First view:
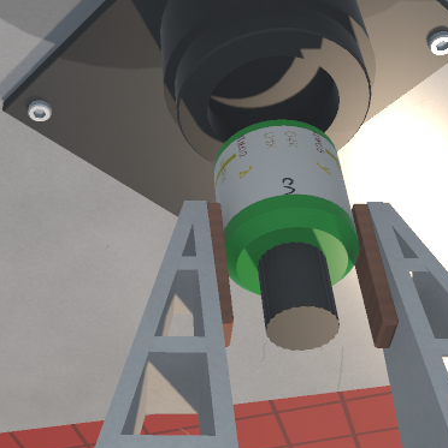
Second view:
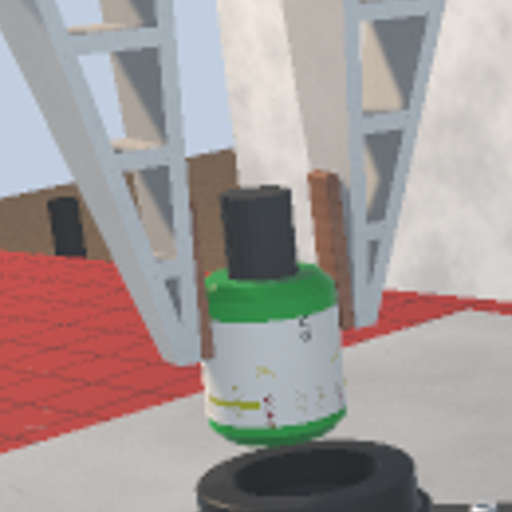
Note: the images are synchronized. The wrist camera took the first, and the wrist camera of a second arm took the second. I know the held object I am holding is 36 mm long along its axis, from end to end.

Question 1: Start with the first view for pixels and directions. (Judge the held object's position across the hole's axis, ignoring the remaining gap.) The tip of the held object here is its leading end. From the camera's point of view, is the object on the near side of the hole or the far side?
The far side.
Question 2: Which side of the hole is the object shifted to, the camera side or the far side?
The far side, 6.7 mm.
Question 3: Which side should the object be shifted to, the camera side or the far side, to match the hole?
The camera side, 6.7 mm.
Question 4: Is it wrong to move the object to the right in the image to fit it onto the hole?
No
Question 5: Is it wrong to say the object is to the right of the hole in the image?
Yes
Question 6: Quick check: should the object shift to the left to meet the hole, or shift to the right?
It should shift to the right.
